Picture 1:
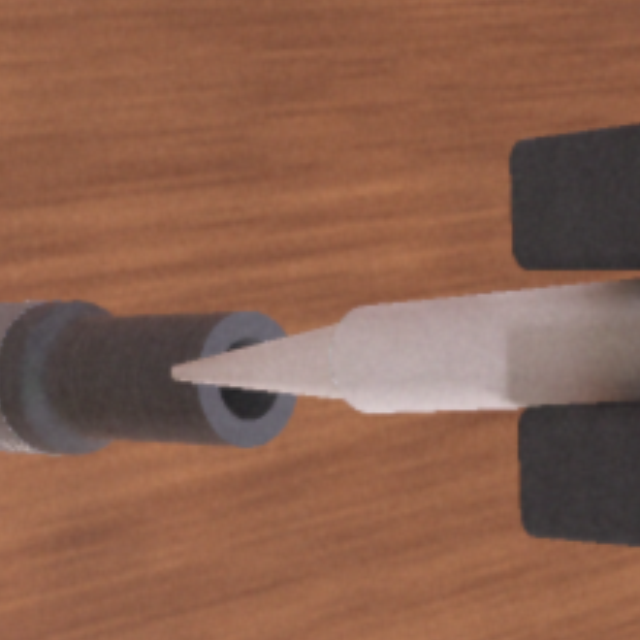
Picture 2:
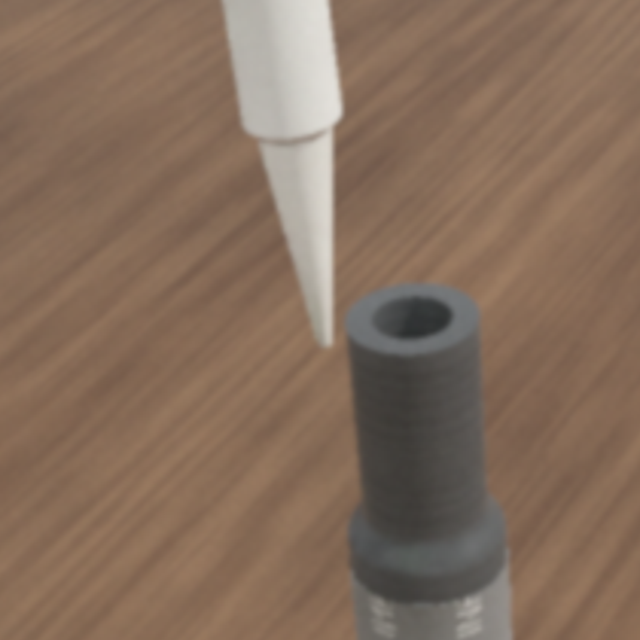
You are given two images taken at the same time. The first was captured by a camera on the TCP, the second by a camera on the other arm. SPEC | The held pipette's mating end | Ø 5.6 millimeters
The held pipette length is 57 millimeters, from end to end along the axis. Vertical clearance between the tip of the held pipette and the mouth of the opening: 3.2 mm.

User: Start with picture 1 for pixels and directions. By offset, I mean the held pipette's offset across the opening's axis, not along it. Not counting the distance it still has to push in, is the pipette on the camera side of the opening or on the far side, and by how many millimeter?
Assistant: On the camera side, 11 mm.

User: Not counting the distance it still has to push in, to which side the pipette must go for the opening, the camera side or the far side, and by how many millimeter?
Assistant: To the far side, 11 mm.

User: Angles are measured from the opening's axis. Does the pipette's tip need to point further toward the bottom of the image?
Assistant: No

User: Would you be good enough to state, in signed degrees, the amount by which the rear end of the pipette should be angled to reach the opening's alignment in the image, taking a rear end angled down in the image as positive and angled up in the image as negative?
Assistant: +3°

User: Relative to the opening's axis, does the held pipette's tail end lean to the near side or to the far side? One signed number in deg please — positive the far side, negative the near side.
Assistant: 0
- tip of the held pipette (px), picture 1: [176, 372]
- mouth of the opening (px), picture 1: [249, 379]
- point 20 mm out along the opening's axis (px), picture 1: [445, 380]
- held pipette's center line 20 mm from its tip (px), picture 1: [375, 359]
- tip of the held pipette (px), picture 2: [325, 343]
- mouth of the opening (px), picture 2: [412, 317]
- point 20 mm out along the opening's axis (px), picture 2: [397, 97]
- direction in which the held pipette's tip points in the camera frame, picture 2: [0.14, 0.81, 0.57]
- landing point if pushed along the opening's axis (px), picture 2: [328, 377]
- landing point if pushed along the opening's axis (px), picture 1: [149, 372]

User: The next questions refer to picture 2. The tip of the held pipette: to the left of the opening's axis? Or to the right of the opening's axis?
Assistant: left

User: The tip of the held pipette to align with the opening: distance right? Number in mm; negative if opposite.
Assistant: 7
